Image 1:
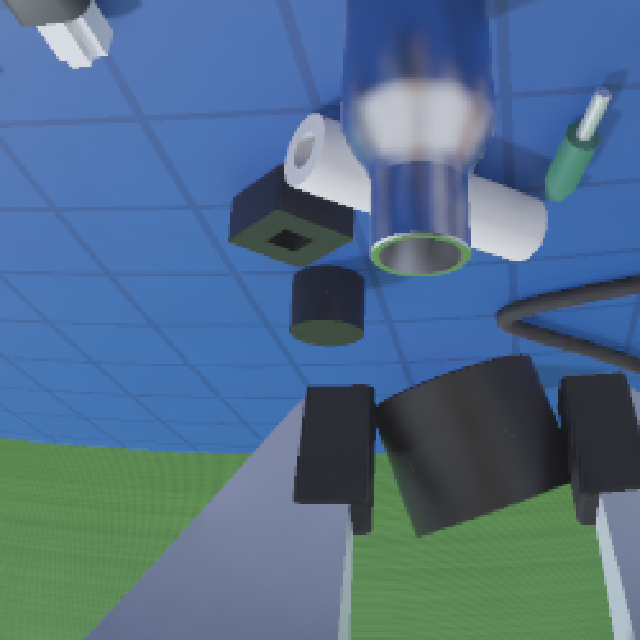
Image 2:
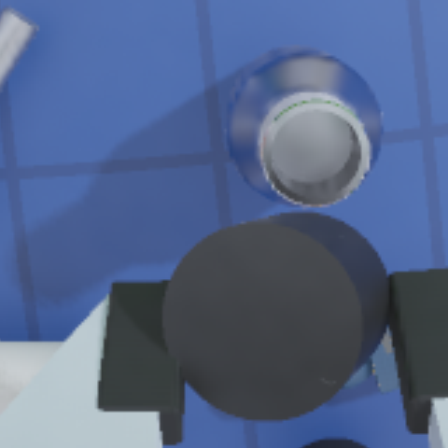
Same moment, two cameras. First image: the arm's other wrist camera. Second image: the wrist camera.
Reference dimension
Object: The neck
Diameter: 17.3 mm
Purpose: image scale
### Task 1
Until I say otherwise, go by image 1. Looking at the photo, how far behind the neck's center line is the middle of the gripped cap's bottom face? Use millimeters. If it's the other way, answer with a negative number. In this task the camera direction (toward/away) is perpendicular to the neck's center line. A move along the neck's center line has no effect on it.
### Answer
-15.1
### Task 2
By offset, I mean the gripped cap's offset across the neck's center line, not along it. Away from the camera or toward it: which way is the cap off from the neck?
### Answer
toward
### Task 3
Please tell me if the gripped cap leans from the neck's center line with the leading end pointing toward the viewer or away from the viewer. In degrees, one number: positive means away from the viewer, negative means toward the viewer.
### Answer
-8.6
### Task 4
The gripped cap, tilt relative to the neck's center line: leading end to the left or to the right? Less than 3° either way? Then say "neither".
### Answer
Left
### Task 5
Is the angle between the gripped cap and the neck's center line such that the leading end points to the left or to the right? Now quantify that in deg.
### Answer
Left, 17.9°
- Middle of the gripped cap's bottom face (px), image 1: (451, 385)
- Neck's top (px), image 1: (420, 256)
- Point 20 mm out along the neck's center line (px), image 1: (423, 367)
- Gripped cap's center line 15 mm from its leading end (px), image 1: (488, 483)
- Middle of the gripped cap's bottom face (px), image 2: (302, 298)
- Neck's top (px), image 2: (316, 154)
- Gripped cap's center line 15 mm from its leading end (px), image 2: (269, 317)
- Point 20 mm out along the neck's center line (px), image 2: (327, 176)
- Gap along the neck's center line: 28.1 mm
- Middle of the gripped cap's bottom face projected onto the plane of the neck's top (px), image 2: (291, 248)
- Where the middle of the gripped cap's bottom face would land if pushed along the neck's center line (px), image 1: (445, 213)
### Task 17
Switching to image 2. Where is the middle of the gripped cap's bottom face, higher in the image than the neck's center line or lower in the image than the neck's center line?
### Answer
Lower
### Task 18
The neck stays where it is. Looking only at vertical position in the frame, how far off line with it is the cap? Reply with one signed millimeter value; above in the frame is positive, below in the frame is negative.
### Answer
-15.2 mm
